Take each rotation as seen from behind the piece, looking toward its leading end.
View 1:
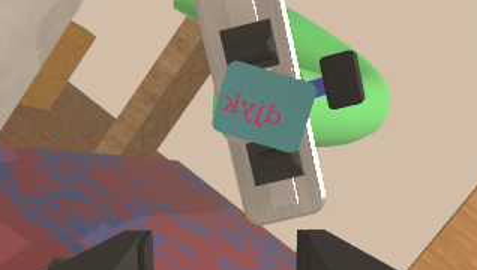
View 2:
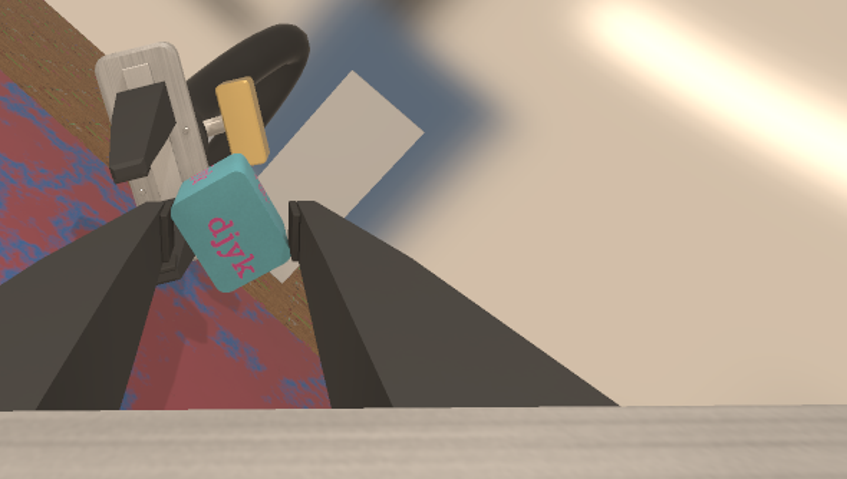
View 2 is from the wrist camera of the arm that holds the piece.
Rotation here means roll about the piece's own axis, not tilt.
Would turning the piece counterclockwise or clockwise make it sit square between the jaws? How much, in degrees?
Clockwise, 30°
